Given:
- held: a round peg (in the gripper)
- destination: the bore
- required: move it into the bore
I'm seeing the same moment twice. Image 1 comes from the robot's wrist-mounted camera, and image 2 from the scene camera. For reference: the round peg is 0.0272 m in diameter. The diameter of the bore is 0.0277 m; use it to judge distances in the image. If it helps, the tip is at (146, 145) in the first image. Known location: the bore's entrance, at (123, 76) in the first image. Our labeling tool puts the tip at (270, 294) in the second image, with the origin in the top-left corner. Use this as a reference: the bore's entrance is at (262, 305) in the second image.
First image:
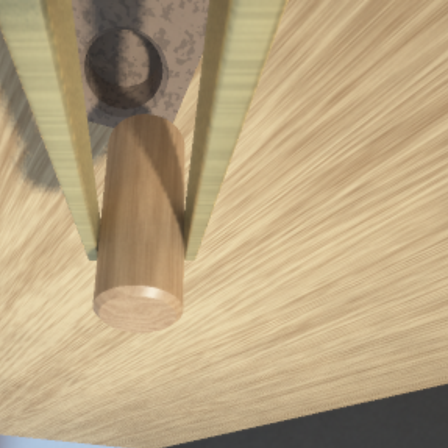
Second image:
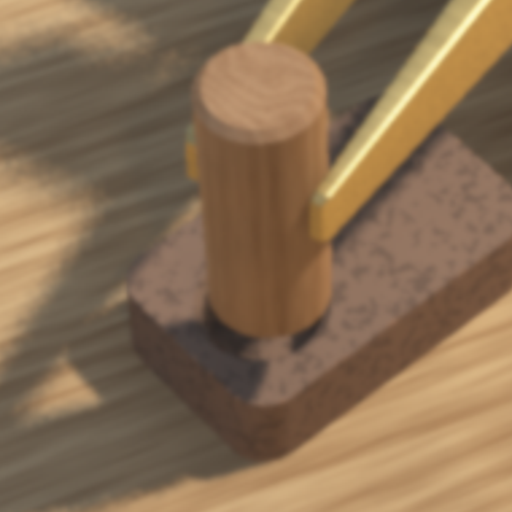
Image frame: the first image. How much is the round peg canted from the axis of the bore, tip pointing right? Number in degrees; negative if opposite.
+2

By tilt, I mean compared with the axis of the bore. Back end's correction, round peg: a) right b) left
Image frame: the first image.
a
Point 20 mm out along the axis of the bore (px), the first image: (122, 119)
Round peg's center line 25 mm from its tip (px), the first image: (143, 201)
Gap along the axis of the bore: 21.2 mm

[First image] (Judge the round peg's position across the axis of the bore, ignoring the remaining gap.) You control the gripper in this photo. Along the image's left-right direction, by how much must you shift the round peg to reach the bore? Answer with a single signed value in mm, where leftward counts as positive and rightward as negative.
+8.4 mm

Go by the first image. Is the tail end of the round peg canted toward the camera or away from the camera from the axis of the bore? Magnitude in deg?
1 degree toward

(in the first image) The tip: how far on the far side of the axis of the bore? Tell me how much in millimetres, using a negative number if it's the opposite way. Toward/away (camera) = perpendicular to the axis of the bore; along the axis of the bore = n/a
+9.1

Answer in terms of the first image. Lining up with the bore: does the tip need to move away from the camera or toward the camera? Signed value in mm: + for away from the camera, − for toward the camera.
-9.1
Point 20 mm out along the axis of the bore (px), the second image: (261, 252)
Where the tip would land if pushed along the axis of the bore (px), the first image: (146, 101)
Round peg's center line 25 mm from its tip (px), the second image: (266, 221)
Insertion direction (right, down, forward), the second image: [0.01, 0.51, 0.86]
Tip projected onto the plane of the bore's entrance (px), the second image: (271, 348)

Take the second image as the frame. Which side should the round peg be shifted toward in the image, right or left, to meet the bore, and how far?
Left, 1.9 mm
